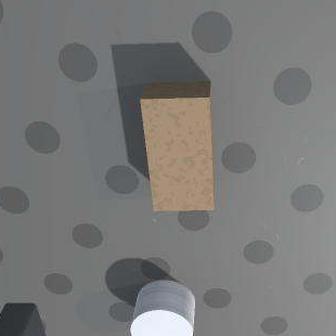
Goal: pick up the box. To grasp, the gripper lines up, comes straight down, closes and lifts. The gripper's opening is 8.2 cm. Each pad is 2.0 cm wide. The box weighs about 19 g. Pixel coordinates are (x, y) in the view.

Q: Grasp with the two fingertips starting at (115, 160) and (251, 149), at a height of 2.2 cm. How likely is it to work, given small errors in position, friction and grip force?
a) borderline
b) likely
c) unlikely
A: b
